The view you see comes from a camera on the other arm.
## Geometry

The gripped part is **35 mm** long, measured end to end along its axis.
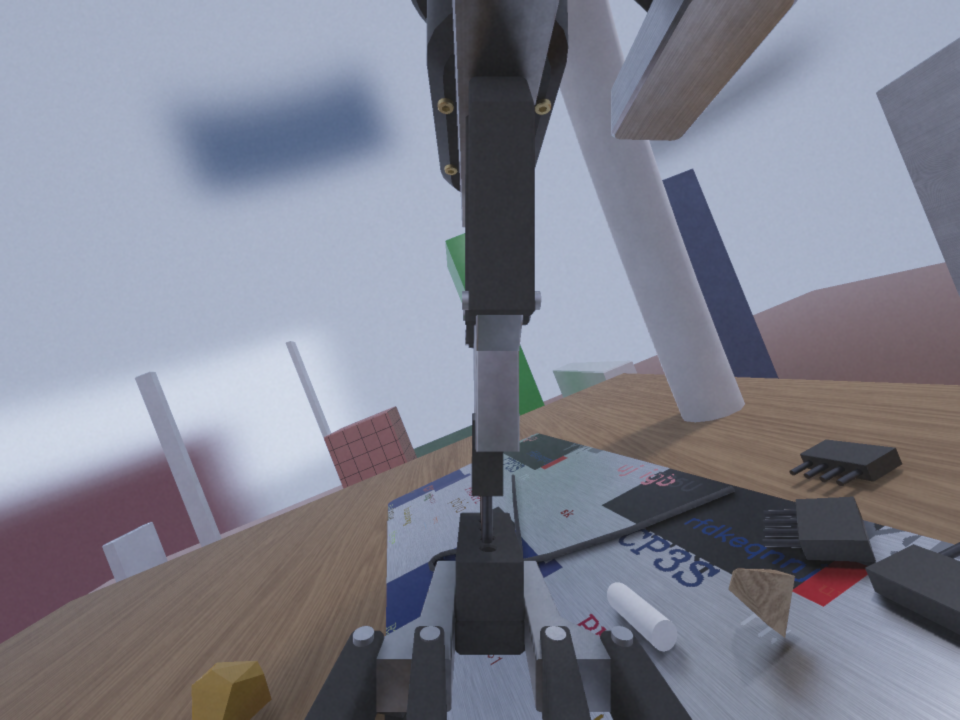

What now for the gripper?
It's lined up and straight, so slide it straight in.

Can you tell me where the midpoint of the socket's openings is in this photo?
(486, 533)

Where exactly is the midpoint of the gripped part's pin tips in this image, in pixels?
(485, 526)

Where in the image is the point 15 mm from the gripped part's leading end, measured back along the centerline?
(485, 478)

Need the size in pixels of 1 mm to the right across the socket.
3.1

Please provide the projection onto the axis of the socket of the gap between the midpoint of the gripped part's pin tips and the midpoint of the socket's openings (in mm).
2.0

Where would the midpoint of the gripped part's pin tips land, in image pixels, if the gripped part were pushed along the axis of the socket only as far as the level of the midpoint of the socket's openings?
(485, 533)

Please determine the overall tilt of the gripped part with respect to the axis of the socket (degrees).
0.3
